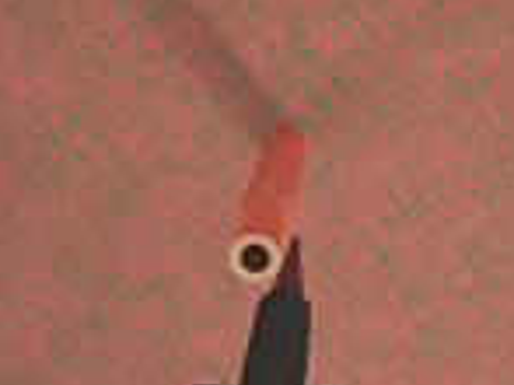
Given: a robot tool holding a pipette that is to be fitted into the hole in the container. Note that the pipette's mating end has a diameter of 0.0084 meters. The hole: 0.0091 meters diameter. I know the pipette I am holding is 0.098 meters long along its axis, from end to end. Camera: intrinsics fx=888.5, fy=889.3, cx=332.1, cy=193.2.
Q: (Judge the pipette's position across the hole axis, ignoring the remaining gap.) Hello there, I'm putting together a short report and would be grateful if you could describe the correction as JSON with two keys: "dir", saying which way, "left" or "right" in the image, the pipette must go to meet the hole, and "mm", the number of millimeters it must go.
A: {"dir": "left", "mm": 9}
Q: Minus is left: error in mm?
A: 9 mm
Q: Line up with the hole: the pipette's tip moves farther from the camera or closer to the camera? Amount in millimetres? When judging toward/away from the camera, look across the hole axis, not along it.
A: 24 mm farther
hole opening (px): [254, 258]
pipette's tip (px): [296, 239]
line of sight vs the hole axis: 21.6°
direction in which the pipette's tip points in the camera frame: [0.01, -0.29, 0.96]
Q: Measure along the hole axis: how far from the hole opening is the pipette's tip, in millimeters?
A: Unclear from this far: probably 36 to 63 mm. A closer look would help.
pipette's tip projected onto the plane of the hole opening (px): [304, 188]
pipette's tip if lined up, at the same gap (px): [237, 320]
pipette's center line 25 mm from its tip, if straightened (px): [289, 279]
